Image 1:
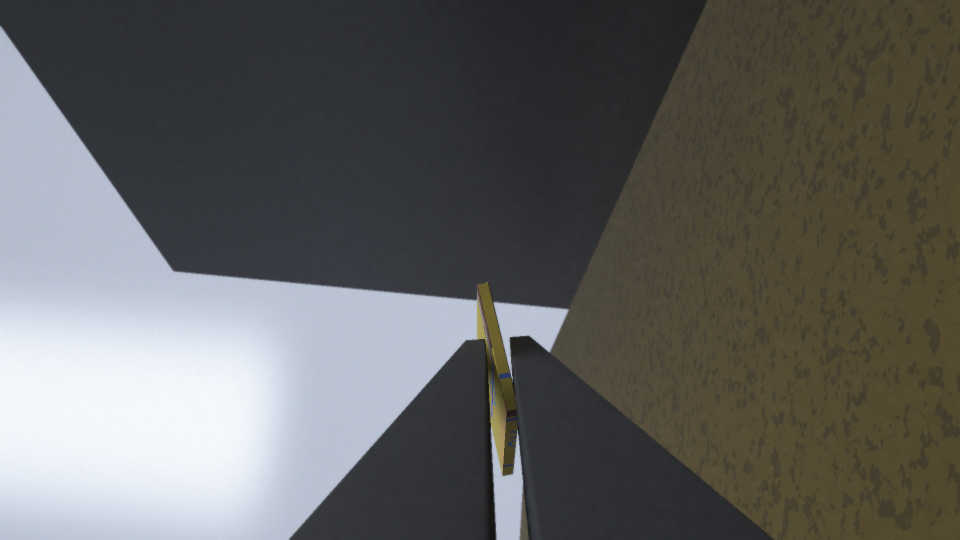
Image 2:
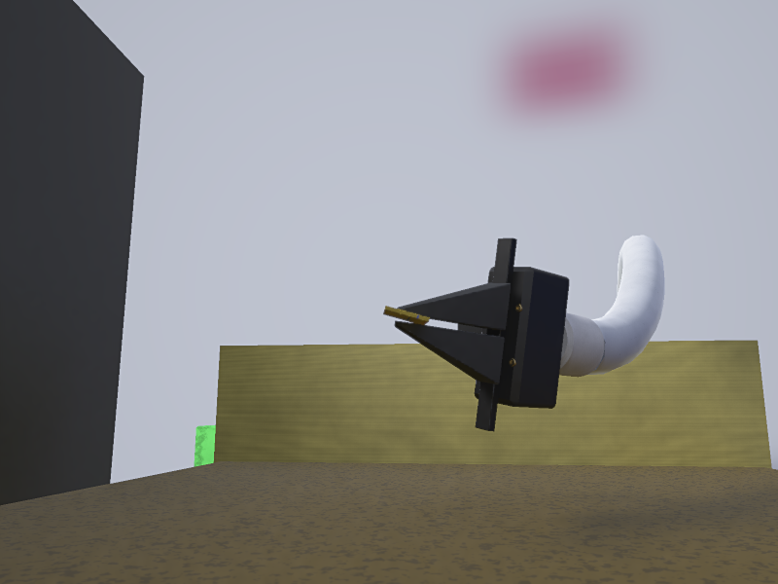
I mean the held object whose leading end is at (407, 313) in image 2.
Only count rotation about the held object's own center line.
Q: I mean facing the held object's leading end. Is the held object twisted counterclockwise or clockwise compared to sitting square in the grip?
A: Clockwise

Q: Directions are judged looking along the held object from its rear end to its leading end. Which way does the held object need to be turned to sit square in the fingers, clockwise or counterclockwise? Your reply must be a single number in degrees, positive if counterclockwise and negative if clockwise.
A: -8
